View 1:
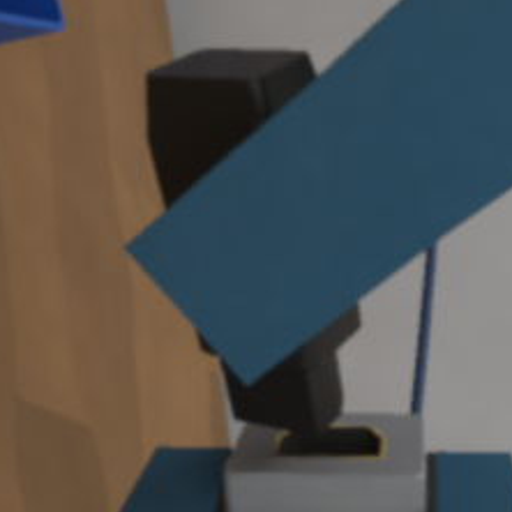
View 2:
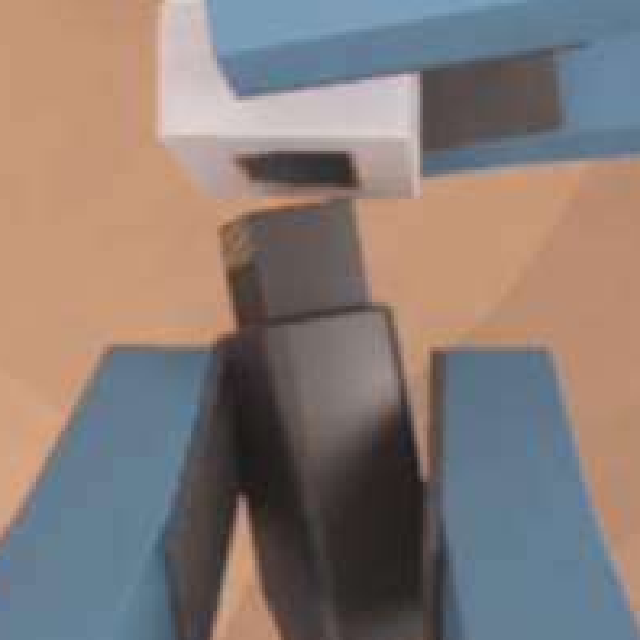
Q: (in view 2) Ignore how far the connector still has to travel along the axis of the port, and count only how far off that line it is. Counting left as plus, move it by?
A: -2 mm

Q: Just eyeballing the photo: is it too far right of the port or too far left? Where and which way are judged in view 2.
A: It's too far left.

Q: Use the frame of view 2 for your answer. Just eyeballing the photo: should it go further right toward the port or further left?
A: It should go further right.

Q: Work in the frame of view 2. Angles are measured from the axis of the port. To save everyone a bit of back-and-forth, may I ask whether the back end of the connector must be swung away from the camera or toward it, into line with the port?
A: Toward

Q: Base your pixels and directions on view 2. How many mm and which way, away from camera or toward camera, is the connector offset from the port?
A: 5 mm away from the camera.

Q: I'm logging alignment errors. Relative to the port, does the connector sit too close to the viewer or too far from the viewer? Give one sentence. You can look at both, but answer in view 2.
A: It sits too far from the viewer.

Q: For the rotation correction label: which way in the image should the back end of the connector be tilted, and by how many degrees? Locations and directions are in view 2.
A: Left, 11.2°
